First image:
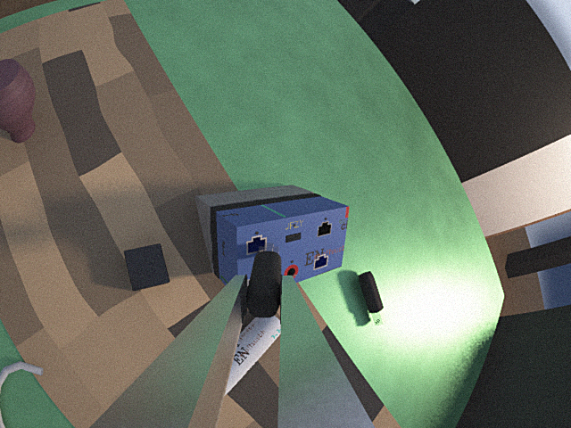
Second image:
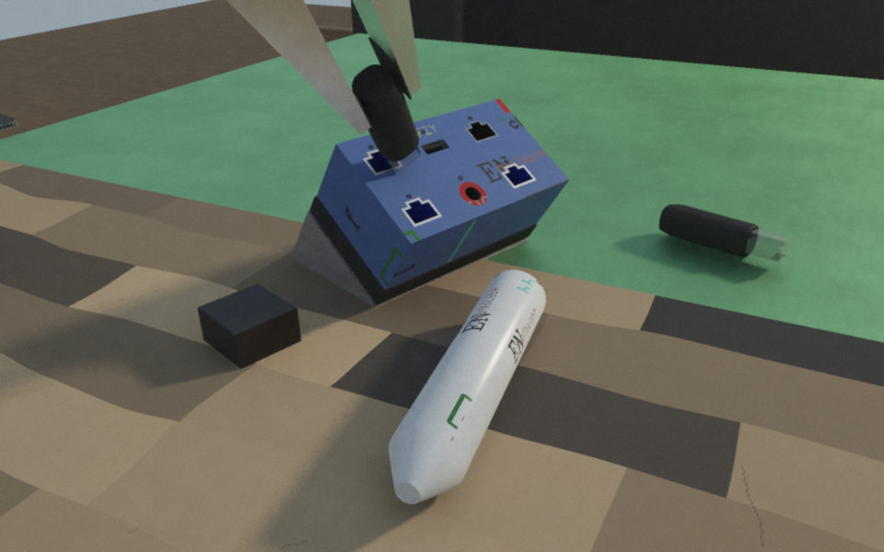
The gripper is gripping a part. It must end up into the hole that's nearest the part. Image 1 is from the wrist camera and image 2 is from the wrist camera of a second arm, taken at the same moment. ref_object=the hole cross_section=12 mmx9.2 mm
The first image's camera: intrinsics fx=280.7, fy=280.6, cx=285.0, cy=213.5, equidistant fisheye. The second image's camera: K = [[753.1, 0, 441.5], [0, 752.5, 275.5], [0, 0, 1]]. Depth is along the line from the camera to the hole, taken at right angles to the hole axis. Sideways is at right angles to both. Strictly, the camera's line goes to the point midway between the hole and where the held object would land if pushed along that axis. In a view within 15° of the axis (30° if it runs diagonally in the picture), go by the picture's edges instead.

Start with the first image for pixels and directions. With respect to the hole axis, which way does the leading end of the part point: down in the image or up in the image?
up
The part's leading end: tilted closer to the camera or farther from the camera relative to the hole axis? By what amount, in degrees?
28° farther
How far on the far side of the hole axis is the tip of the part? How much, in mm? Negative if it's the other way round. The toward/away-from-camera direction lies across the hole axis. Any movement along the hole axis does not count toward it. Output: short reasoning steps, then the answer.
The first image: leading end at (269, 251), hole at (256, 246)
The second image: leading end at (404, 159), hole at (383, 162)
Let g be the gap along the axis, d the offset away from the first image's camera, and s the offset downward in the first image
s ≈ -2.1 mm
In the first image it looks 8.0 mm out along the axis: 0.62 g + 0.79 d + 0.01 s = 8.0
In the second image it looks 7.0 mm across the axis (right is positive): 0.98 d + 0.17 s = 7.0
Solving: g = 3.4 mm, d = 7.5 mm
Answer: +7.5
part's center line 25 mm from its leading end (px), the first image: (266, 271)
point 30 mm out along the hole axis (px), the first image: (285, 267)
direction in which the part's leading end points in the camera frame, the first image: [0.00, -0.30, 0.95]
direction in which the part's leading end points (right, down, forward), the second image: [0.13, 0.28, 0.95]
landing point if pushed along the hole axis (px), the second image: (402, 165)
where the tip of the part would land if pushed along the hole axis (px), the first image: (266, 249)
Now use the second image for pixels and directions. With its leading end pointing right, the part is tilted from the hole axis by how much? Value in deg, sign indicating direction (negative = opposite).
+20
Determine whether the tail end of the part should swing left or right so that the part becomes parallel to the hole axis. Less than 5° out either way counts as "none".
right
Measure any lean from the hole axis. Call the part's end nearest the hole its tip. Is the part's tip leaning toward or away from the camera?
It's leaning away from the camera.
